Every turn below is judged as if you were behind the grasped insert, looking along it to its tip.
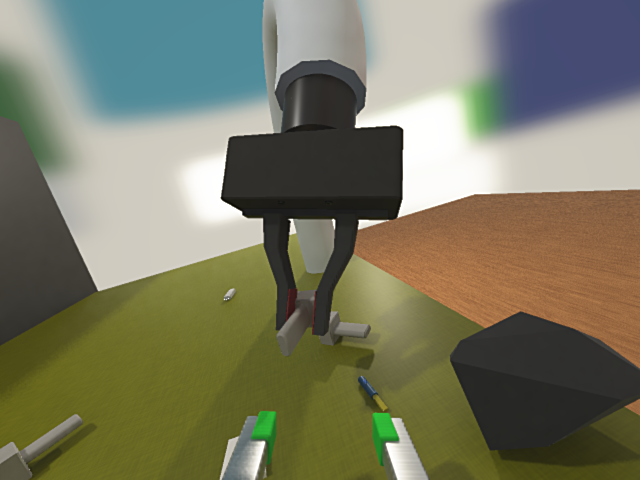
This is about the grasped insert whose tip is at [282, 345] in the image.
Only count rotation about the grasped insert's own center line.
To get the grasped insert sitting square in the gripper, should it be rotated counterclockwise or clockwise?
Counterclockwise
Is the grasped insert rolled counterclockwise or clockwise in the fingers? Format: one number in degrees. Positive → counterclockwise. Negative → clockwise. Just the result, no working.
-13.0
